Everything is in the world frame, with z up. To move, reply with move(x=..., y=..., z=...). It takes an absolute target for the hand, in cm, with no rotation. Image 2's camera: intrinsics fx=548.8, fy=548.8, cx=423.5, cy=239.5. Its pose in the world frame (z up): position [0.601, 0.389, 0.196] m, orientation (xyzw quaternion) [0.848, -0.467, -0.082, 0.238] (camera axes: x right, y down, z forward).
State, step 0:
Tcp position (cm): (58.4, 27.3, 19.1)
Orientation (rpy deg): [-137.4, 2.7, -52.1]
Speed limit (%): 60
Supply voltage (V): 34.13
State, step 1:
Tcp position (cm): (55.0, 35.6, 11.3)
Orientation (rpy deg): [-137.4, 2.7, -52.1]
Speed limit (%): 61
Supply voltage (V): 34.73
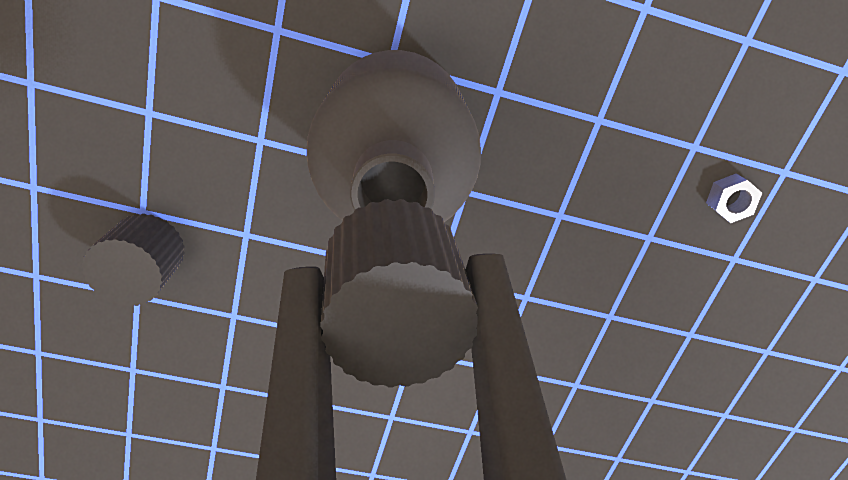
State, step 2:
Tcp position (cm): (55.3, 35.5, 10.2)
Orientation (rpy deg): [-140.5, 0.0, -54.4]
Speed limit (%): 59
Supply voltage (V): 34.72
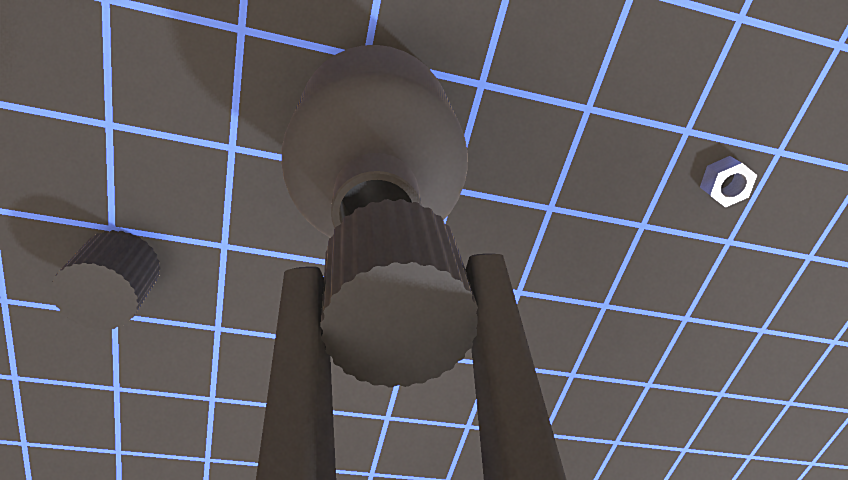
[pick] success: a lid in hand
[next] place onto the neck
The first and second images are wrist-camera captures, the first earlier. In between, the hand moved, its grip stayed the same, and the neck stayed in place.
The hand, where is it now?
(55.3, 35.5, 10.2)
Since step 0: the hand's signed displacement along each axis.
(-3.1, 8.2, -8.9)
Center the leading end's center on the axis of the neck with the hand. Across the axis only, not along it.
move(x=55.4, y=35.9, z=10.2)
